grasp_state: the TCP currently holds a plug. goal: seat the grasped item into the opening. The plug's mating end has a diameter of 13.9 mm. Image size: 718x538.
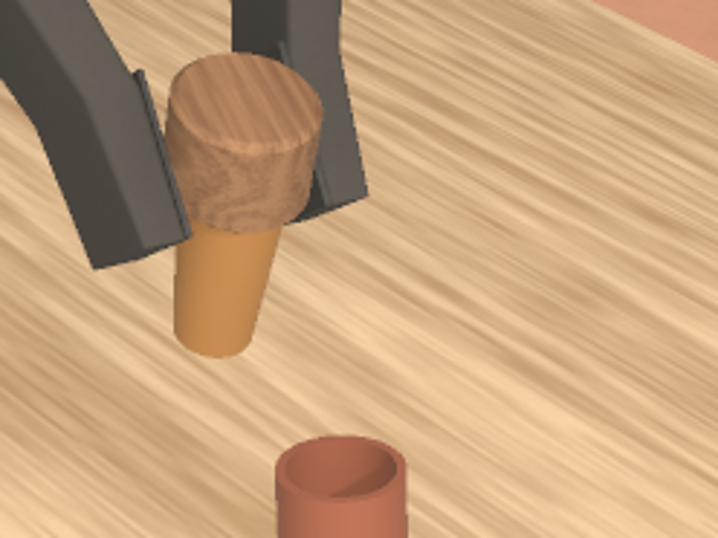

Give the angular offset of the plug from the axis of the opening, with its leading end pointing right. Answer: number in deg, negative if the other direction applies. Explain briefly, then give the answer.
Leading end at [212, 330]
30 mm back along its center line: [236, 169]
If it were straight, that would be at [202, 131]
The difference has a component of 33.5 px right
At about 7.72 px/mm, that's 33.5 / 7.72 = 4.3 mm
Its rear end leans asin(4.3 / 30) = 8° that way, so its leading end points left
Answer: -8

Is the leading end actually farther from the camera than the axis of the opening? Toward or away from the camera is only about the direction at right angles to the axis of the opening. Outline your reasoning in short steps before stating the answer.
Leading end at [212, 330], opening at [341, 468]
Gap along the axis ≈ 3.5 mm
Pushed straight in, it lands at [214, 352]
Its miss has a component of 118.9 px farther from the camera
Scale that way ≈ 3.68 px/mm
Offset = 118.9 / 3.68 = 32.3 mm
Answer: Yes

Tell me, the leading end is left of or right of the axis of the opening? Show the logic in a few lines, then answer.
Leading end at [212, 330], opening at [341, 468]
Gap along the axis ≈ 3.5 mm
Pushed straight in, it lands at [214, 352]
Its miss has a component of 122.3 px left
Scale that way ≈ 7.5 px/mm
Offset = 122.3 / 7.5 = 16.3 mm
Answer: Left

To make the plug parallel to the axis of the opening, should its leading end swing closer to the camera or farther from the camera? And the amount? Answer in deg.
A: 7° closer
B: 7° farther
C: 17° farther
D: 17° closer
D

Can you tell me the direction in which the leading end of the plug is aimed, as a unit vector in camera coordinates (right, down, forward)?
[-0.27, 0.64, 0.72]

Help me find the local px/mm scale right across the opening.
7.7
